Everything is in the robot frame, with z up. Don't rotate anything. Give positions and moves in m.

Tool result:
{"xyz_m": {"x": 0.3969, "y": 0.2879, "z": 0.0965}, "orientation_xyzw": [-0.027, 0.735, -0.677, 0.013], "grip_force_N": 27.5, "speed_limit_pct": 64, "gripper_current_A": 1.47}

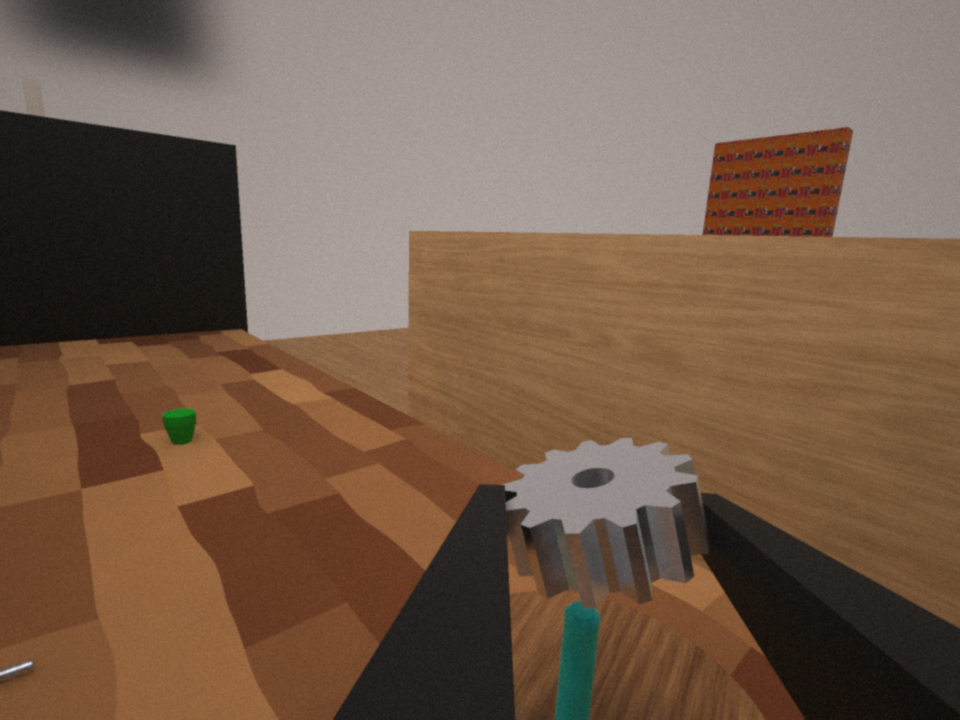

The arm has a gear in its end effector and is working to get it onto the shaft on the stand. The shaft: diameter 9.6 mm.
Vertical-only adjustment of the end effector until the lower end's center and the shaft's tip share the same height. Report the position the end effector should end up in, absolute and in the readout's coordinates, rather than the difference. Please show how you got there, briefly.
Now at {"x": 0.3969, "y": 0.2879, "z": 0.0965}
Move by {"x": 0.0000, "y": 0.0000, "z": -0.0214}
x: 0.3969 + 0.0000 = 0.3969
y: 0.2879 + 0.0000 = 0.2879
z: 0.0965 - 0.0214 = 0.0751
Final answer: {"x": 0.3969, "y": 0.2879, "z": 0.0751}

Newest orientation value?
[-0.027, 0.735, -0.677, 0.013]

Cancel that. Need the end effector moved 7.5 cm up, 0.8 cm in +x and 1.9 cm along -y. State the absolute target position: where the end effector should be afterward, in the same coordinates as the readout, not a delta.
{"x": 0.4049, "y": 0.2689, "z": 0.1715}
